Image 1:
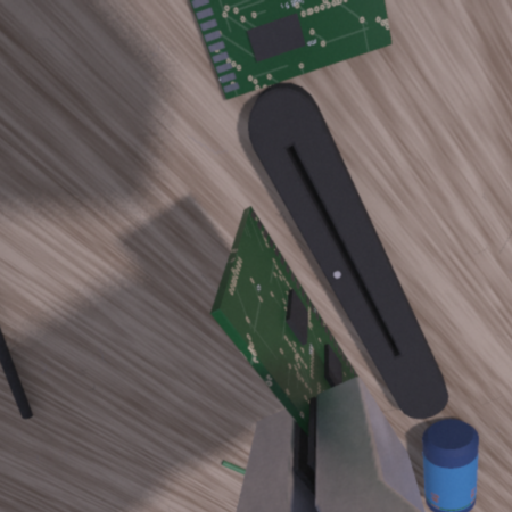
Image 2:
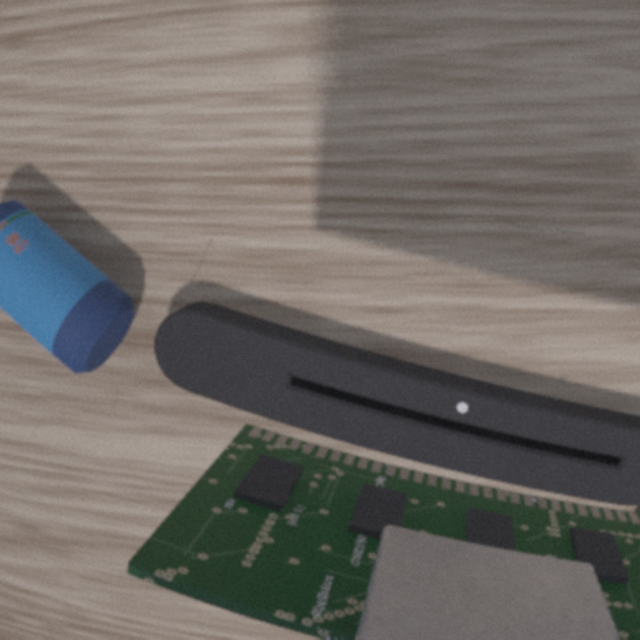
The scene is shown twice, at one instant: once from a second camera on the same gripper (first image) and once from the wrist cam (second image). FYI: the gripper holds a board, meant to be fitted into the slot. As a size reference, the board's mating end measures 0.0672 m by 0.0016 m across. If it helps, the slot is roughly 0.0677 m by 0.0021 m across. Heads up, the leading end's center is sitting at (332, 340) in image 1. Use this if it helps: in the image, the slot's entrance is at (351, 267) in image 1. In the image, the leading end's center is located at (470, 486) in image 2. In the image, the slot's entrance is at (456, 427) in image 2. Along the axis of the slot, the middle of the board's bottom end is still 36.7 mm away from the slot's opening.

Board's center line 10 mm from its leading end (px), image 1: (333, 365)
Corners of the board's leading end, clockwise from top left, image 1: (248, 215), (254, 211), (393, 430), (387, 432)
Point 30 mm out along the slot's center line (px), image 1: (356, 320)
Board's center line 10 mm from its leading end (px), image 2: (469, 519)
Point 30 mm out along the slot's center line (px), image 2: (451, 496)
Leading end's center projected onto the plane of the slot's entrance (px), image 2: (471, 403)
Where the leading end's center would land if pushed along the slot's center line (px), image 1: (330, 271)

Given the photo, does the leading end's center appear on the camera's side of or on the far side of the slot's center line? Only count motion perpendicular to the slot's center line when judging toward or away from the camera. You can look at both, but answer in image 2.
Camera's side

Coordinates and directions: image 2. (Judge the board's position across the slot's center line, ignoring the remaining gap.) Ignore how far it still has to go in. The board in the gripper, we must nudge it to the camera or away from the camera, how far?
Away from the camera, 5.3 mm.

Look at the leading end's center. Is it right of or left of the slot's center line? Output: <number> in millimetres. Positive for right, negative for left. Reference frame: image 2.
2.7

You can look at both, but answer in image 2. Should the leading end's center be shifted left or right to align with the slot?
Left

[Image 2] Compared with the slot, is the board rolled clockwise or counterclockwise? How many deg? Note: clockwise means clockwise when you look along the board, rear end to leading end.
1 deg counterclockwise

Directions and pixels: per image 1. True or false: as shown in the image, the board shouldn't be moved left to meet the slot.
True

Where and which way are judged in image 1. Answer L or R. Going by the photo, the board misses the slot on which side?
L
